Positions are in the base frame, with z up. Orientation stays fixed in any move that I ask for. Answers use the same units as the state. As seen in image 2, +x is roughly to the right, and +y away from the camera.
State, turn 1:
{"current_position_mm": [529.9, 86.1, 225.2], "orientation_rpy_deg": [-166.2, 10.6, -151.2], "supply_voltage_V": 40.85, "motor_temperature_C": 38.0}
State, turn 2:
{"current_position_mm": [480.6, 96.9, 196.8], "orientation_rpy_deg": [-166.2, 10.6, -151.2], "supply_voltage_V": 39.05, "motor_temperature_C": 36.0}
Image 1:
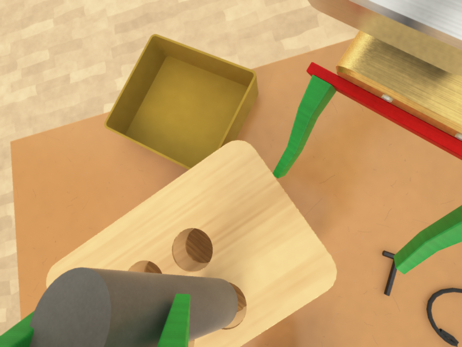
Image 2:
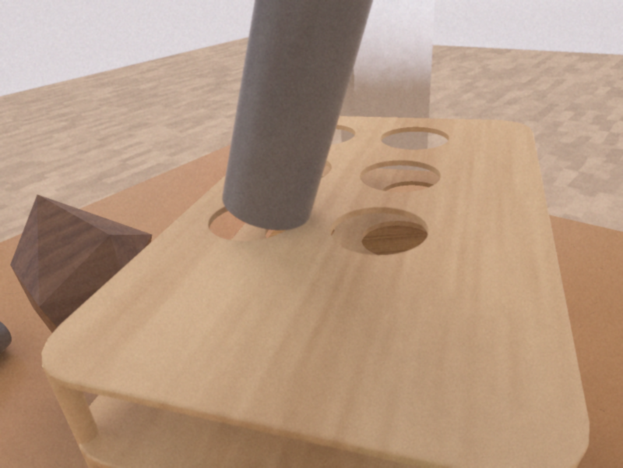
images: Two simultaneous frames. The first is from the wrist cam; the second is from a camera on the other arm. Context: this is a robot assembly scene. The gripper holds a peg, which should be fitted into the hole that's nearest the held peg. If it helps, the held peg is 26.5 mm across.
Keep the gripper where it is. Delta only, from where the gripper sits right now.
[0.0, 0.0, 0.0]

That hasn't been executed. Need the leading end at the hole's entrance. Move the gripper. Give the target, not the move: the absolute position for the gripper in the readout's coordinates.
[475.9, 97.1, 192.4]
